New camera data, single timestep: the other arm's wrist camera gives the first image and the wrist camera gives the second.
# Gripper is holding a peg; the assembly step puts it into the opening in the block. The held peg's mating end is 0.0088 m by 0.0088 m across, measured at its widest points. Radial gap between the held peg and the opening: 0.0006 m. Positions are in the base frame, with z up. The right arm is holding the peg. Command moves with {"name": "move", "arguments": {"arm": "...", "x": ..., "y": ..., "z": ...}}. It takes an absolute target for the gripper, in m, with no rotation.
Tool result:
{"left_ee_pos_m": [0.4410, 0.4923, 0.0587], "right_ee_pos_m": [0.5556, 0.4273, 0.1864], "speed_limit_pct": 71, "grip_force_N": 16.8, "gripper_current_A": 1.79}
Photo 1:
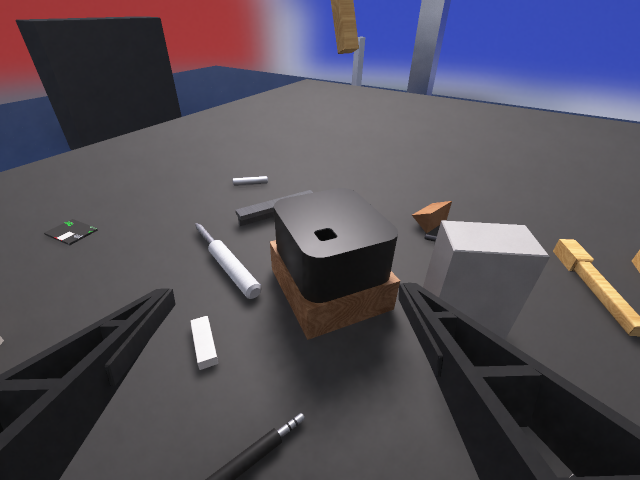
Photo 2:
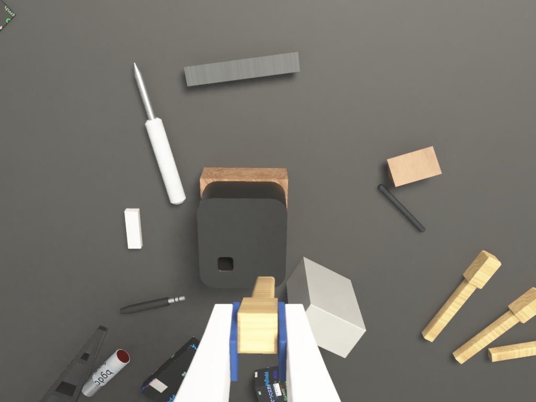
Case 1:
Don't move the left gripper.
{"name": "move", "arguments": {"arm": "left", "x": 0.4410, "y": 0.4923, "z": 0.0587}}
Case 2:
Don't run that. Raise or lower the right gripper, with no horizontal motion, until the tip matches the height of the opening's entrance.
{"name": "move", "arguments": {"arm": "right", "x": 0.5556, "y": 0.4273, "z": 0.1031}}
